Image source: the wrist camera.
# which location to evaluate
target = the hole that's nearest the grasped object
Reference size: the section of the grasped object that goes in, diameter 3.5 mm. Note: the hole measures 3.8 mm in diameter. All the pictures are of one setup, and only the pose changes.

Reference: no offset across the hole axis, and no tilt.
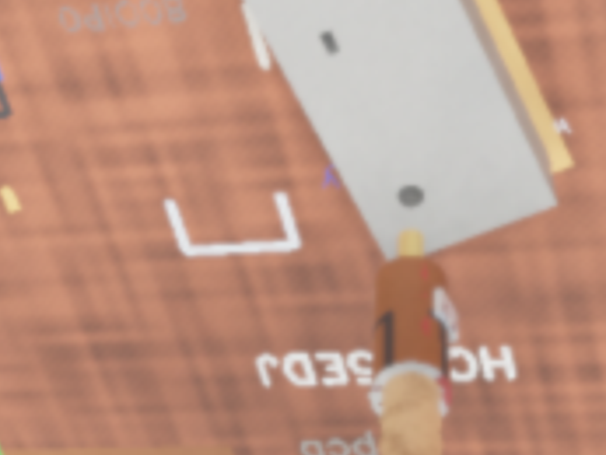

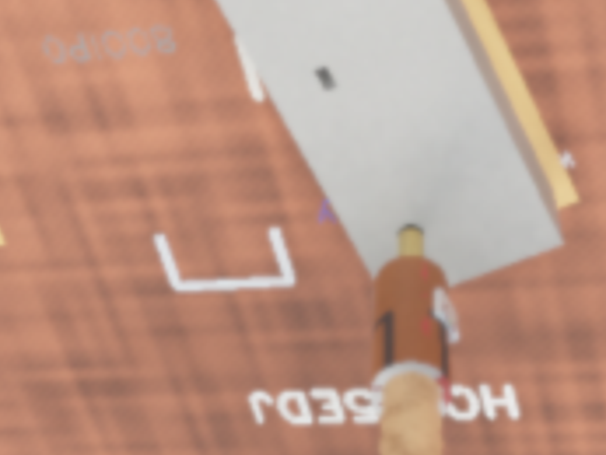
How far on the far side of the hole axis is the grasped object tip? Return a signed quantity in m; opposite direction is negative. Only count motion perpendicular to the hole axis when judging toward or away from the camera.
0.0000

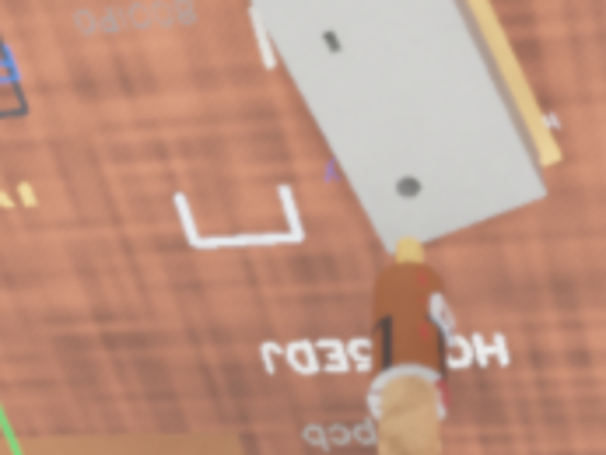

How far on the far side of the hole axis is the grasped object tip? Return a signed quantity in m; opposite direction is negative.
-0.0044
